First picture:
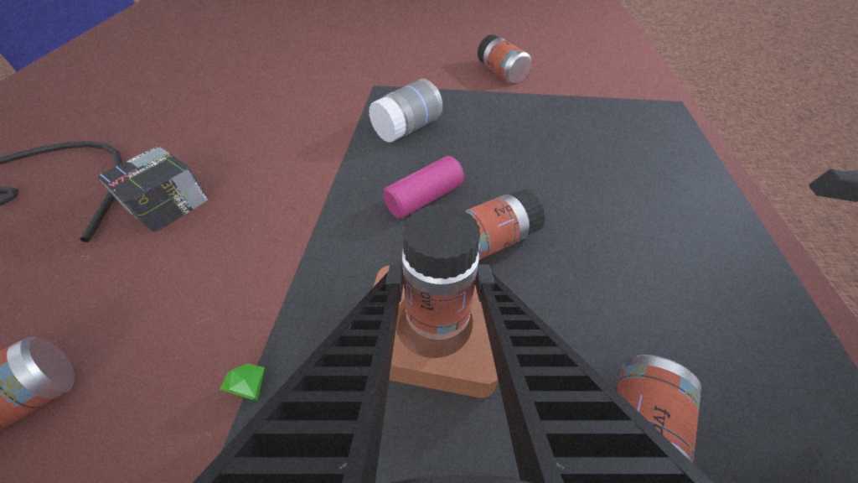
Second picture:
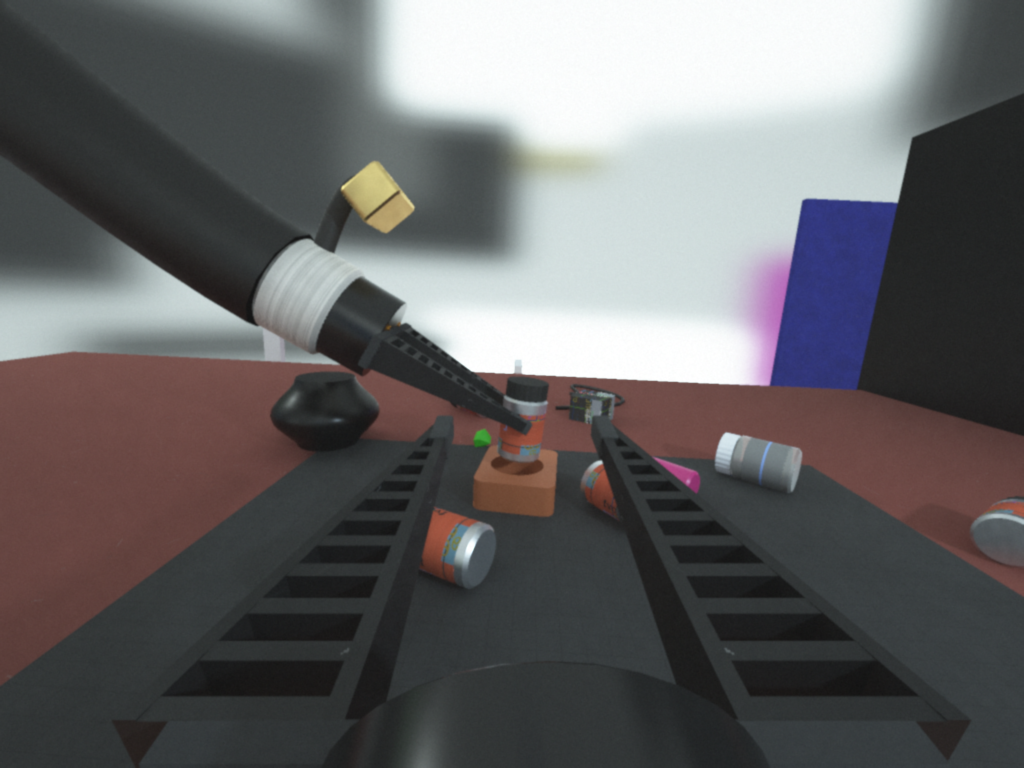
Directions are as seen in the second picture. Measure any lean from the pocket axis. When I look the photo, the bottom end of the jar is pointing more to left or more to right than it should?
left

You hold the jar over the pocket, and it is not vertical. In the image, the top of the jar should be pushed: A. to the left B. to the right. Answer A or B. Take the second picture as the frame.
A

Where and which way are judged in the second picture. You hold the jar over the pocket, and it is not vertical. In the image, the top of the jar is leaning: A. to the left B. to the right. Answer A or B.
B

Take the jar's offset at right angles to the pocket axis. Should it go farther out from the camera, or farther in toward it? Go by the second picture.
Farther out from the camera, 2.0 mm.

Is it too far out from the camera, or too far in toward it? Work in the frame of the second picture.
Too far in toward the camera, 2.0 mm.
